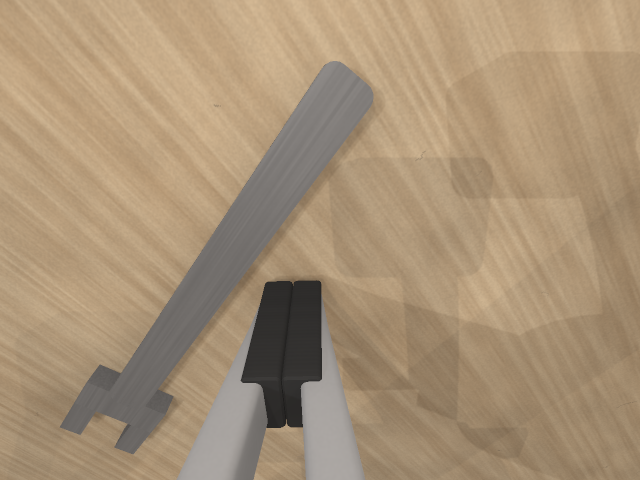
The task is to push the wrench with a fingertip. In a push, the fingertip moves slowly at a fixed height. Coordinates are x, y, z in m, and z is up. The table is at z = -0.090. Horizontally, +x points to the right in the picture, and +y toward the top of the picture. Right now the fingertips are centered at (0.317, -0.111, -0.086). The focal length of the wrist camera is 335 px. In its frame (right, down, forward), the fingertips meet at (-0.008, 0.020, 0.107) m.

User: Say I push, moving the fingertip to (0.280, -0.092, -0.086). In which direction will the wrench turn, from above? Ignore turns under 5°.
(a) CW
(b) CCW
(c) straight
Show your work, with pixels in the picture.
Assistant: The push goes from (294, 301) to (164, 251).
In the picture, it goes mostly left.
The center of mass is at (183, 318).
The push's line passes above the center of mass.
Pushing left, above the center of mass, turns it counterclockwise.
Answer: b

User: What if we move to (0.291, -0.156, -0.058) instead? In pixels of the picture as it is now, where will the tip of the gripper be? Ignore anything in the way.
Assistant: (207, 474)
